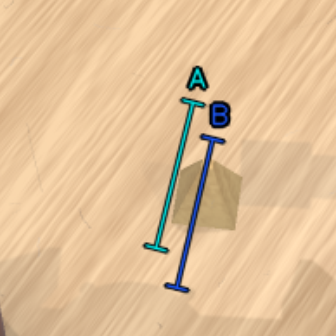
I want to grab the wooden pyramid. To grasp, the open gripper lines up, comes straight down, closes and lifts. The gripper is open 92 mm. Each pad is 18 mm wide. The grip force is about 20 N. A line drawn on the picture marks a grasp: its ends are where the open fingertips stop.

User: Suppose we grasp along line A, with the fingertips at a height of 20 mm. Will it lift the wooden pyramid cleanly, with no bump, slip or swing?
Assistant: No
